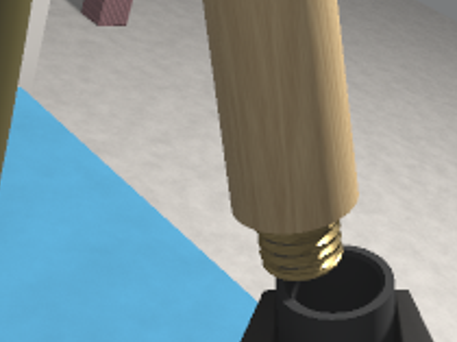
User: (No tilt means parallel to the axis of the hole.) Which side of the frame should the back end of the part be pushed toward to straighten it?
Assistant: Right

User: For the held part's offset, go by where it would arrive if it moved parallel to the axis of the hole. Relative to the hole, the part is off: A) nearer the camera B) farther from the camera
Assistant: B

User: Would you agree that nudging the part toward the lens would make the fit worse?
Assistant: No

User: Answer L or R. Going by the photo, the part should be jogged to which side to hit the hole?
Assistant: R

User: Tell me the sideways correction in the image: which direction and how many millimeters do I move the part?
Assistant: Right, 6 mm
